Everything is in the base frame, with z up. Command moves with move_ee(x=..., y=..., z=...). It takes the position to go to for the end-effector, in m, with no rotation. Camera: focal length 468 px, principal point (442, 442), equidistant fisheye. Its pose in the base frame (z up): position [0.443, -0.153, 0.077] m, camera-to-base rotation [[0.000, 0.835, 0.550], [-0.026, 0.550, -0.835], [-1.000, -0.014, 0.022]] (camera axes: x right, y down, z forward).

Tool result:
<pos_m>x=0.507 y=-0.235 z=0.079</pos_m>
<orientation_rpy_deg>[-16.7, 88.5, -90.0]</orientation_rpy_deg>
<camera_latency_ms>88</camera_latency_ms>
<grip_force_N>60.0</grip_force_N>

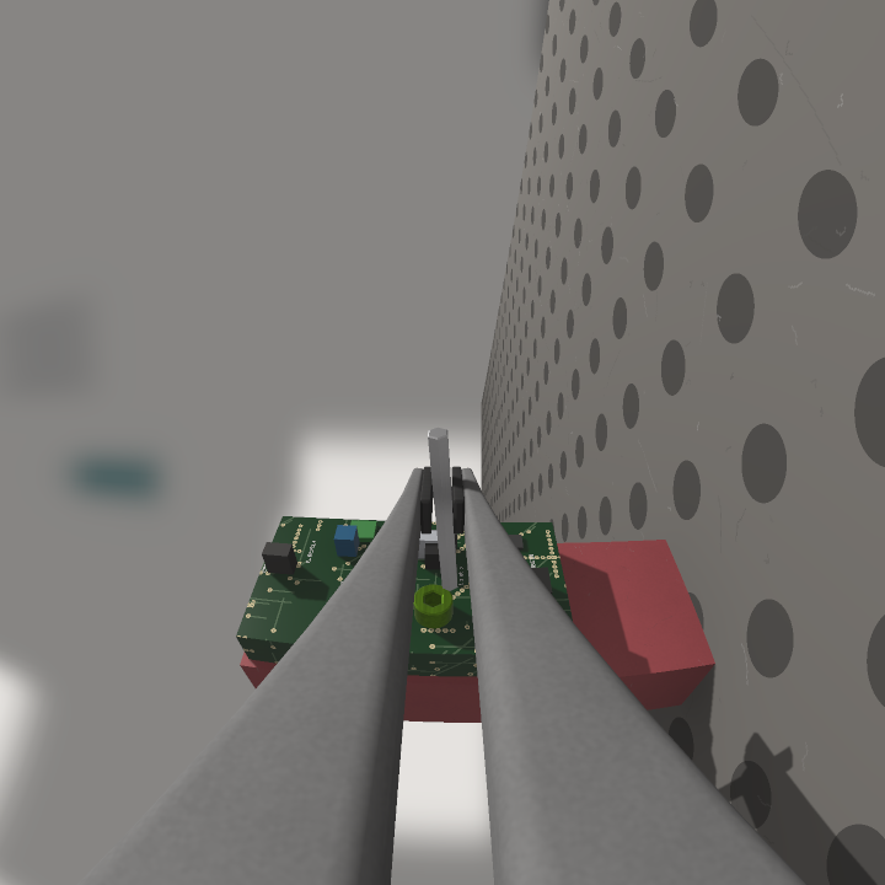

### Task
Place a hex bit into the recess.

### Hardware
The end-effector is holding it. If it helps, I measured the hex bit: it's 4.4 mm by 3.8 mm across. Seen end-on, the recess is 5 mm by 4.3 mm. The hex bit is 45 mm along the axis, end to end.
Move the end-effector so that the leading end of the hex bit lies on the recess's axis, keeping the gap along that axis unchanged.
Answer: move_ee(x=0.507, y=-0.232, z=0.083)
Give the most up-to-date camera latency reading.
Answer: 88 ms
